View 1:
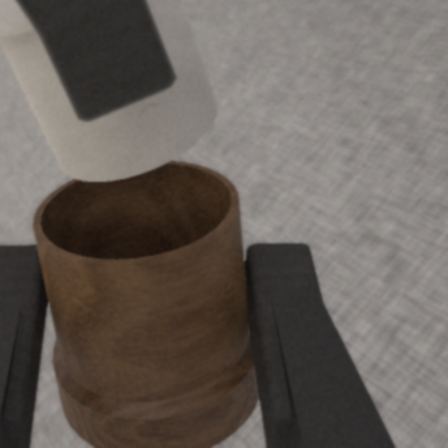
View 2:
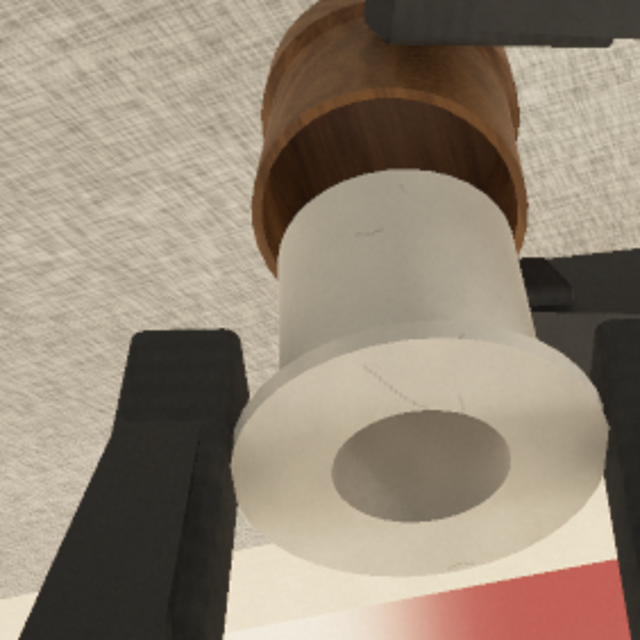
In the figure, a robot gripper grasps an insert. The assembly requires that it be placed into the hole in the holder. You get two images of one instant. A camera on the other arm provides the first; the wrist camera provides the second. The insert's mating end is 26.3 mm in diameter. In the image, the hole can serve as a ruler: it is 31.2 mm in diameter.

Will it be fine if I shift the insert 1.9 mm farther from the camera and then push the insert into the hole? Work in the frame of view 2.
No. Swing the insert's rear end 4.8 degrees left and 13.3 degrees closer to the camera, pivoting on its leading end. Then make that move, and slide it straight in.
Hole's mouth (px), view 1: (135, 205)
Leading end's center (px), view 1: (136, 129)
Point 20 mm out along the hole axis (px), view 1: (118, 90)
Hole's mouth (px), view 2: (389, 215)
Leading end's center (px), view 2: (396, 260)
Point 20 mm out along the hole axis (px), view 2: (388, 306)
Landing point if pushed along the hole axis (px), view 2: (396, 201)
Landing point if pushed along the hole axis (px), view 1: (147, 206)
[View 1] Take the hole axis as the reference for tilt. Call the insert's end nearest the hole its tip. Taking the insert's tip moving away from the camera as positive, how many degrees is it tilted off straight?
5.3°
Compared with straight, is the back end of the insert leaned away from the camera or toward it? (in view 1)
Toward the camera
